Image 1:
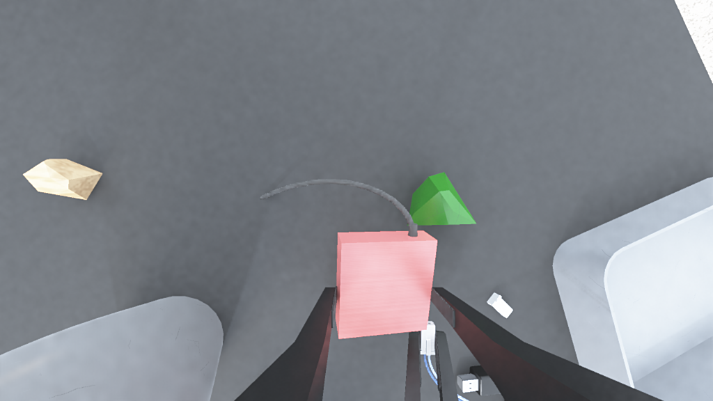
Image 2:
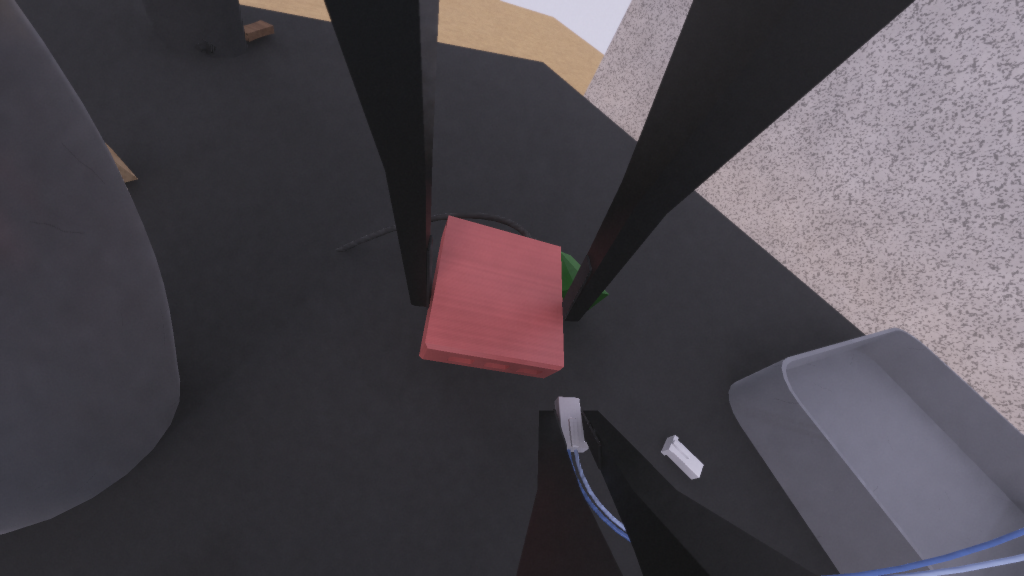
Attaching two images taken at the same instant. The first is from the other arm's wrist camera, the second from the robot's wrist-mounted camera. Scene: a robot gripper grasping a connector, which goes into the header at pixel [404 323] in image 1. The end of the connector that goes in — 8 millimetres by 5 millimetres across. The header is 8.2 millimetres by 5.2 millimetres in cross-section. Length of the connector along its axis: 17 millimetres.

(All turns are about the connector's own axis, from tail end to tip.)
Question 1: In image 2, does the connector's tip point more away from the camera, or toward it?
Away

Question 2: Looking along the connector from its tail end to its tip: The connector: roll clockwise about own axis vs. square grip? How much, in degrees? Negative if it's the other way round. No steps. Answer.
12

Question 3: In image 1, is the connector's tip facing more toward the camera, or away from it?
Toward
